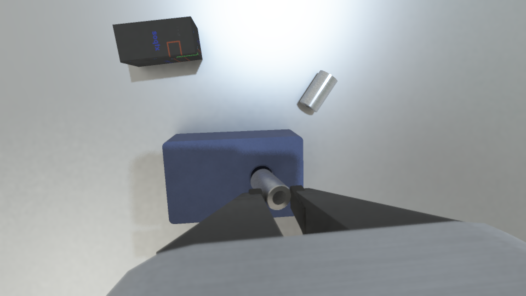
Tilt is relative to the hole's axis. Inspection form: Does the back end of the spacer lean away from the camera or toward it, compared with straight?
The back end leans 10° away from the camera.
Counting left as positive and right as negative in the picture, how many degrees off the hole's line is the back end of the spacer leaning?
-14°
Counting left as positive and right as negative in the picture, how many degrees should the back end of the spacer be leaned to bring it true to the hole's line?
14°
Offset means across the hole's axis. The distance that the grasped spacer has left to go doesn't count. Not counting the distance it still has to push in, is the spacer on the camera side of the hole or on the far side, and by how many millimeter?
On the camera side, 0.9 mm.
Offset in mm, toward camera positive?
0.9 mm
